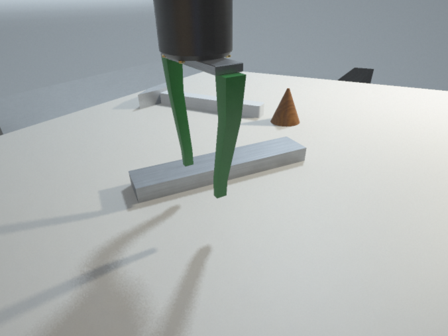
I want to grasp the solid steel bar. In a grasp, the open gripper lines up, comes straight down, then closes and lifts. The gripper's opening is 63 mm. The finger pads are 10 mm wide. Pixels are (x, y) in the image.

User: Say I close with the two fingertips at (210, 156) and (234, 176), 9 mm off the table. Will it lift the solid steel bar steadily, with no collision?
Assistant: Yes
